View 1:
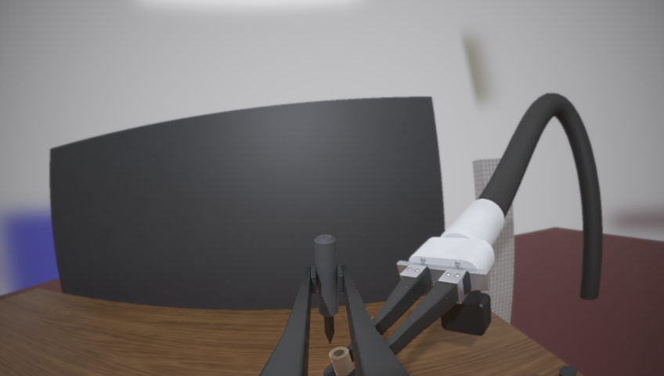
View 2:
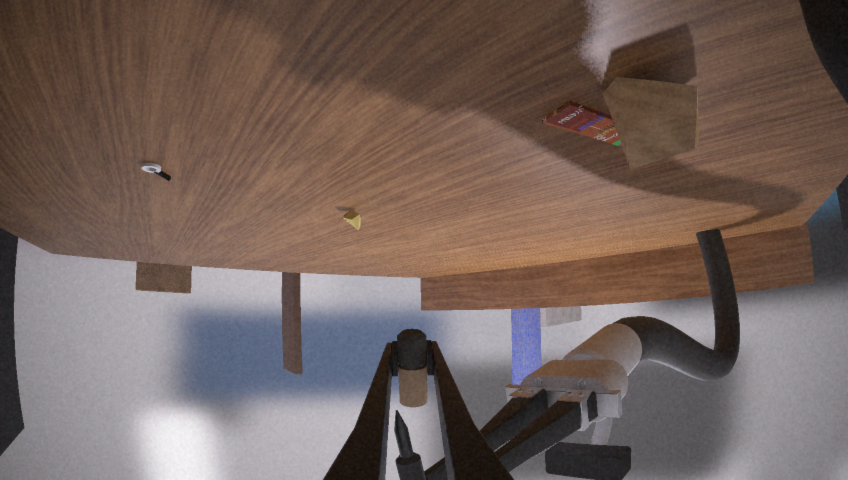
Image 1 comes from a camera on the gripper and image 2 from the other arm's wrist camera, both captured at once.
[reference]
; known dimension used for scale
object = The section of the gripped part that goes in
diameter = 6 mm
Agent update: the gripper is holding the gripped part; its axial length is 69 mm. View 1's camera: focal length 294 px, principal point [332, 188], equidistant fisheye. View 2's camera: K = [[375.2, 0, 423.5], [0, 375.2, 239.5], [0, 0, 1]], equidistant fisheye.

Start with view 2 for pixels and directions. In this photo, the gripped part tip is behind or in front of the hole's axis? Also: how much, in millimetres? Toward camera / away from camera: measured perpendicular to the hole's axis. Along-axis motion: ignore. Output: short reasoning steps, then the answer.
View 2: tip at [396, 410], hole at [413, 400]
View 1: tip at [330, 343], hole at [338, 352]
Let g be the gap along the axis, d the offset away from view 2's camera, and s the offset to the right in view 2
s ≈ -7.2 mm
In view 2 it looks 3.9 mm out along the axis: 0.89 g - 0.46 d - 0.01 s = 3.9
In view 1 it looks -3.1 mm across the axis (right is positive): -0.87 d + 0.49 s = -3.1
Solving: g = 4.0 mm, d = -0.5 mm
=> in front, 0.5 mm
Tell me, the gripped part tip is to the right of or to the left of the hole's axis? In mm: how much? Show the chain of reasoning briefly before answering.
Tip at [396, 410], hole at [413, 400]
Gap along the axis ≈ 4.0 mm
Pushed straight in, it lands at [396, 402]
Its miss has a component of 17.4 px to the left
Scale that way ≈ 2.42 px/mm
Offset = 17.4 / 2.42 = 7.2 mm
=> left, 7.2 mm
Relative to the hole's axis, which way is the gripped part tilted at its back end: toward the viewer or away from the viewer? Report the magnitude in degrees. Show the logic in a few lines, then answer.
Tip at [396, 410]
30 mm back along its center line: [410, 469]
If it were straight, that would be at [399, 465]
The difference has a component of 5.5 px toward the viewer
At about 1.3 px/mm, that's 5.5 / 1.3 = 4.2 mm
Its back end leans asin(4.2 / 30) = 8° that way, so its tip points away from the viewer
=> toward, 8°
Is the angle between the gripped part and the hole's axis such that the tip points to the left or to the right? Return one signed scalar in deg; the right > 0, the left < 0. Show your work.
Tip at [396, 410]
30 mm back along its center line: [410, 469]
If it were straight, that would be at [399, 465]
The difference has a component of 10.5 px to the right
At about 2.26 px/mm, that's 10.5 / 2.26 = 4.6 mm
Its back end leans asin(4.6 / 30) = 9° that way, so its tip points to the left
=> -9
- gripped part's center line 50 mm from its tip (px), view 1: [326, 270]
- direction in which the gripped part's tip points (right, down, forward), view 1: [0.04, 0.99, 0.15]
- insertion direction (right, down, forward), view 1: [0.24, 0.96, 0.12]
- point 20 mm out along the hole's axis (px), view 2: [414, 439]
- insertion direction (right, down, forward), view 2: [-0.02, -1.00, -0.05]
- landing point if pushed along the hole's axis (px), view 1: [331, 348]
